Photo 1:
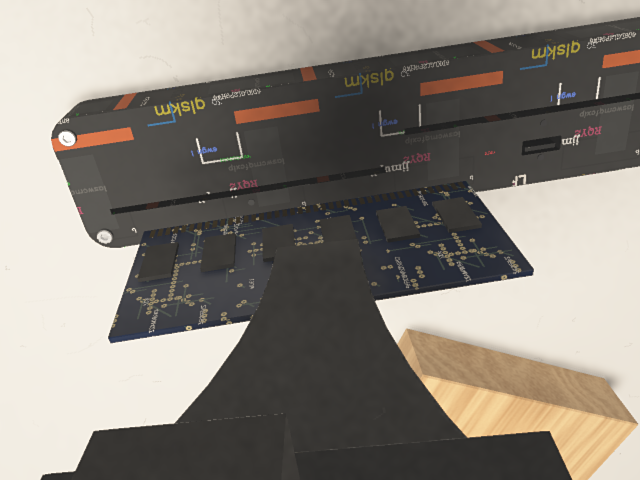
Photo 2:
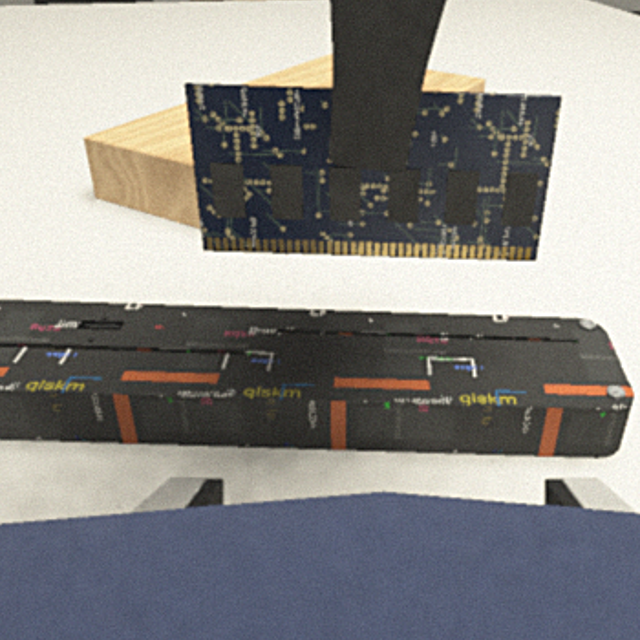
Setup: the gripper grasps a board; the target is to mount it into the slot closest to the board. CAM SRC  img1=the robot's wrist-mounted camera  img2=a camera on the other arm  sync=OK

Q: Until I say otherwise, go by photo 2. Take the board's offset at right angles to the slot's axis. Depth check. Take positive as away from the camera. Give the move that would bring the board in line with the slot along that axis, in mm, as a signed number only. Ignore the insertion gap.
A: +5.3

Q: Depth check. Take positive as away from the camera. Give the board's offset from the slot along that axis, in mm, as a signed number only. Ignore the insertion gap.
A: -5.3

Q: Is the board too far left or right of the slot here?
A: left

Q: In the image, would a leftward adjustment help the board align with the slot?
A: No
